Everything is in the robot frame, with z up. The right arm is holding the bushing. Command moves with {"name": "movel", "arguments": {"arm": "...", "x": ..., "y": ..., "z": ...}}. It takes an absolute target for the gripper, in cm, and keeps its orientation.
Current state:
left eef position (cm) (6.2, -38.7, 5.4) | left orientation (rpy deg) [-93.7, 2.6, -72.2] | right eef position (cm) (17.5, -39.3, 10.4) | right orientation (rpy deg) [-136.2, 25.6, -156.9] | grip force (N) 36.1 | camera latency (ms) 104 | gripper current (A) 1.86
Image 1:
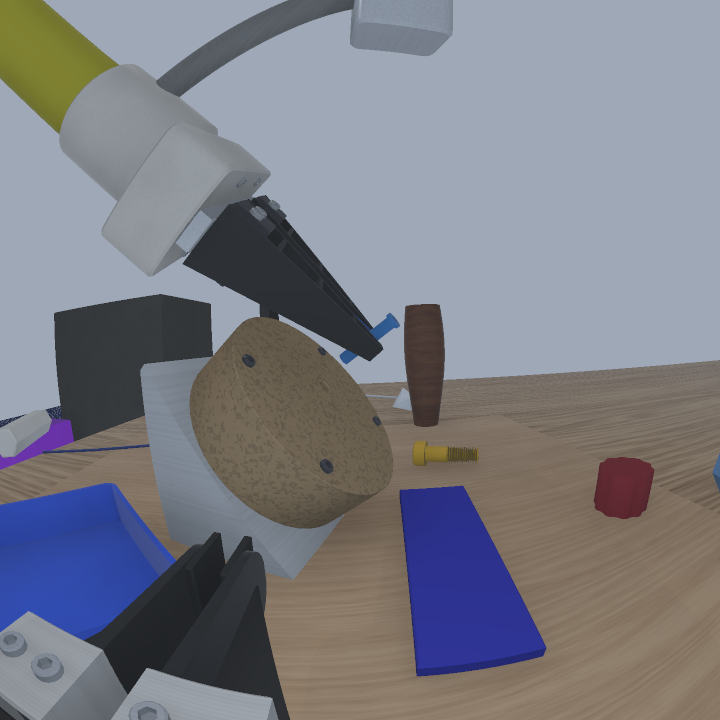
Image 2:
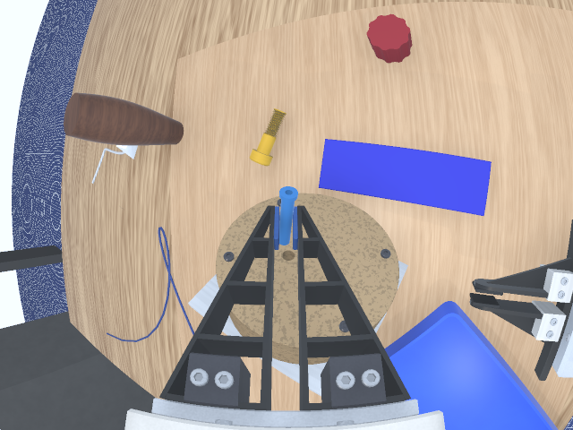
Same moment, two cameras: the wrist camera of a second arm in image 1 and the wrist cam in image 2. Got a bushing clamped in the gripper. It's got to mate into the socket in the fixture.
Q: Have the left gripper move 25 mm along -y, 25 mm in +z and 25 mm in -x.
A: {"name": "movel", "arguments": {"arm": "left", "x": 3.7, "y": -41.2, "z": 7.9}}
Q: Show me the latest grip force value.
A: 36.1 N
